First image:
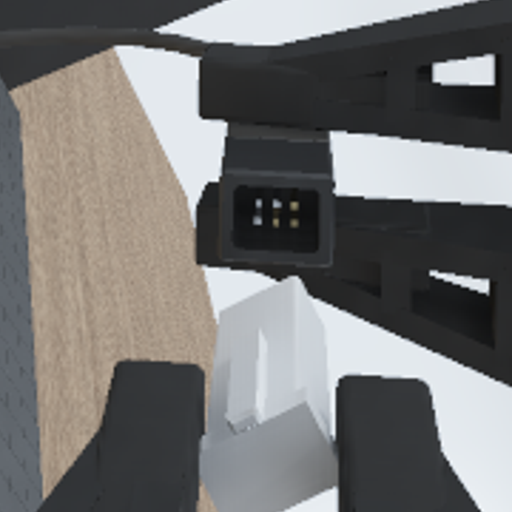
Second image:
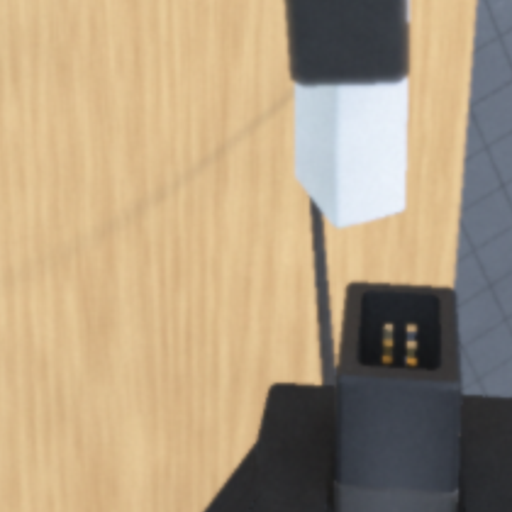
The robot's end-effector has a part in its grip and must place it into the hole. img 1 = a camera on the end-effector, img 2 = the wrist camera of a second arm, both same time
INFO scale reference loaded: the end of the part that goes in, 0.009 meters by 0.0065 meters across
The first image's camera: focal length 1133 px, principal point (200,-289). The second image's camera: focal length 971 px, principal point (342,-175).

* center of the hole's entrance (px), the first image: (276,219)
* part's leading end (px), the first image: (271,321)
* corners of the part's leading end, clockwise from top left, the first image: (216,310), (296,271), (327,331), (246,370)
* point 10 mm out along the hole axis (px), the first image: (275,263)
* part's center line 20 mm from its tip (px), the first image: (268,451)
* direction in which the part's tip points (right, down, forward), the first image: [0.08, 0.00, 1.00]
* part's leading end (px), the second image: (347,193)
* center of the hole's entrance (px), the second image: (399,328)
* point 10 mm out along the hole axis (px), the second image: (402,222)
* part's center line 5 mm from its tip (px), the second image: (348,139)
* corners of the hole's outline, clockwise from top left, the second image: (362,290), (439,294), (442,370), (355,365)
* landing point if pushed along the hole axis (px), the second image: (346,323)
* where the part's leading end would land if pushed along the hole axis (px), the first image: (273,261)
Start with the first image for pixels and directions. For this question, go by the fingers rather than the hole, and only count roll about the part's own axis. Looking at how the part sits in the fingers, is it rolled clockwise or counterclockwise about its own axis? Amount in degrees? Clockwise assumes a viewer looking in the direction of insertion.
counterclockwise, 29°
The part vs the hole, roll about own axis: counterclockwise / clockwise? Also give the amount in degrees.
counterclockwise, 29°
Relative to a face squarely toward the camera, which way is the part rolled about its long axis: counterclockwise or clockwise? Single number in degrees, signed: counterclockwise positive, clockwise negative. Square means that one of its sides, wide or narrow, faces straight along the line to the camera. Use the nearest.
29
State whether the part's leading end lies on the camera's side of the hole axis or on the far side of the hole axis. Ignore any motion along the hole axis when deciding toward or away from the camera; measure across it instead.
far side
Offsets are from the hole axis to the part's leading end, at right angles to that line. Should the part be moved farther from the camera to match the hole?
No
